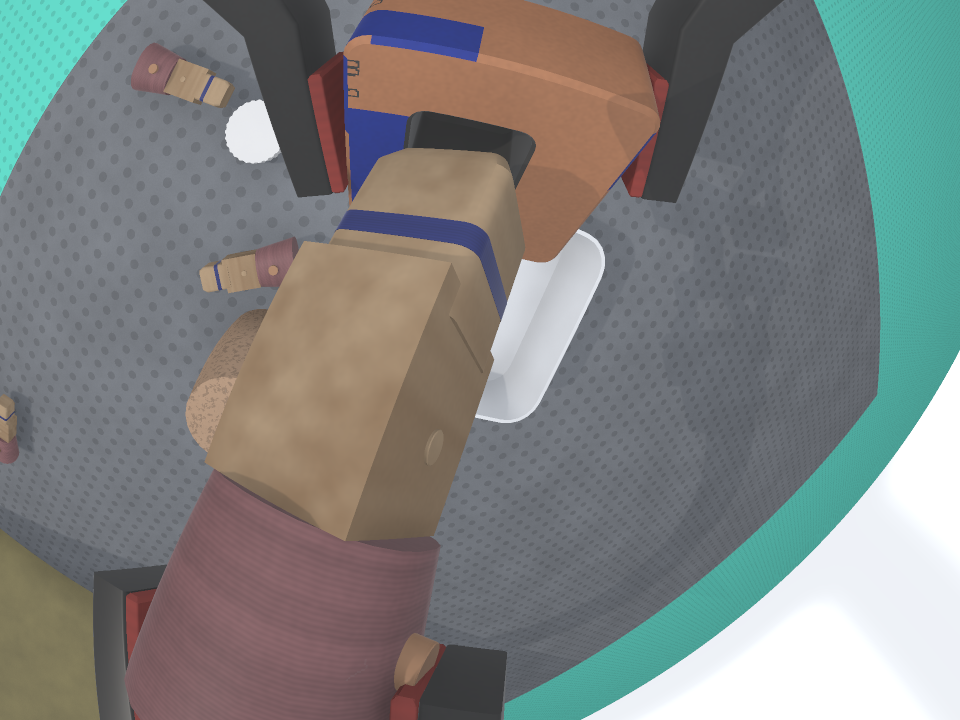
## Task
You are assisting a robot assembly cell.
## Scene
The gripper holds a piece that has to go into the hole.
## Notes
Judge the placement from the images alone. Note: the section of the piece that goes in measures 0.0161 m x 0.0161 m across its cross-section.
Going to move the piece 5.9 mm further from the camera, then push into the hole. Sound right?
Not yet. Tilt the piece's back end 13 degrees to the right, pivoting on its tip. Twist it 24 degrees clockwise, as seen from its back end. Then make that move, and slide it straight in.
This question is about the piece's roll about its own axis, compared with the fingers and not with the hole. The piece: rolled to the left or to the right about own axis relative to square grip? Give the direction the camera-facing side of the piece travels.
Left
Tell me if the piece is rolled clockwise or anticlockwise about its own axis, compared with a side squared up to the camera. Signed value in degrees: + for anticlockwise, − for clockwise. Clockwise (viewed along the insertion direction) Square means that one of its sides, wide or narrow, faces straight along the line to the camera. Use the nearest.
29
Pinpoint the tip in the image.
(462, 188)
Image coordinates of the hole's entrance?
(463, 162)
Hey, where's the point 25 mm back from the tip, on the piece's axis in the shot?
(379, 380)
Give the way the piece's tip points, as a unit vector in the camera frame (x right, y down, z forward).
[0.32, -0.90, 0.29]
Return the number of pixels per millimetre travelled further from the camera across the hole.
4.5
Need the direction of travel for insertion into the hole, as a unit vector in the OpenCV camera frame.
[0.10, -0.95, 0.28]
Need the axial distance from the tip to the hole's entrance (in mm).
9.5
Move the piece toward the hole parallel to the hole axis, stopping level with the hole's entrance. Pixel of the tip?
(471, 135)
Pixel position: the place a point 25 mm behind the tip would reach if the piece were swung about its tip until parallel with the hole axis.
(432, 393)
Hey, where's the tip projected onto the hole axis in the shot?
(454, 215)
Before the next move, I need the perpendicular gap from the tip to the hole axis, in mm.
5.9
